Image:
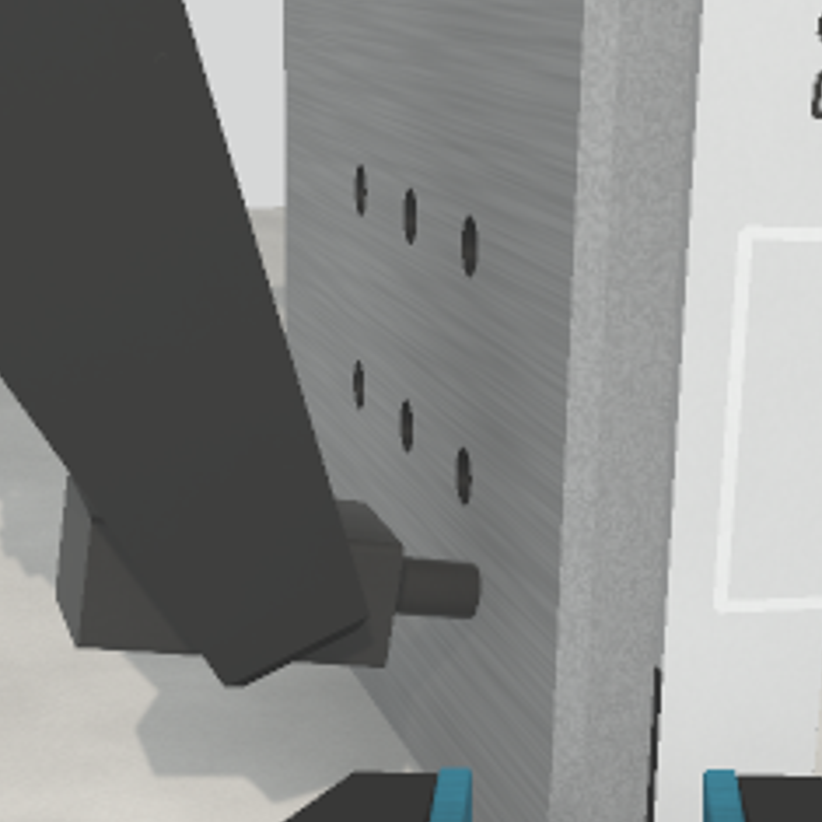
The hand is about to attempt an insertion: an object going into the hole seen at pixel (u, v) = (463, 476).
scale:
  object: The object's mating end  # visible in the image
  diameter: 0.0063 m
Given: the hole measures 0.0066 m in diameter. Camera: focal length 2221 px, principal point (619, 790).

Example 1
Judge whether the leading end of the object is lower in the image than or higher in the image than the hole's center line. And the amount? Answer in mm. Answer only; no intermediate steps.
lower, 12.6 mm
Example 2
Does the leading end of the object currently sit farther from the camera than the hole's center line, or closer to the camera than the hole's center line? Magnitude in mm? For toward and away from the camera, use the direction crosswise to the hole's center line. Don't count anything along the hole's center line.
closer, 5.2 mm
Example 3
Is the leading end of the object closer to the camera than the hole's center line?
yes
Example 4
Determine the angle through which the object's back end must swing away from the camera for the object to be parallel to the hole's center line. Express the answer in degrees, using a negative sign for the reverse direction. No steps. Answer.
3.5
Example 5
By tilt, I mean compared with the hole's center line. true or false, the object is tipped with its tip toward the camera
false
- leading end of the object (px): (471, 591)
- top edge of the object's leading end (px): (473, 562)
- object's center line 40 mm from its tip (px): (101, 561)
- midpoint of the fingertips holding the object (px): (272, 609)
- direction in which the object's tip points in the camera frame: [0.92, 0.04, 0.38]
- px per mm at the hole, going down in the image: 9.1
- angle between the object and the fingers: 57.2°
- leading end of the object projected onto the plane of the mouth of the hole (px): (480, 590)
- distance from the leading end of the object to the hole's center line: 13.7 mm
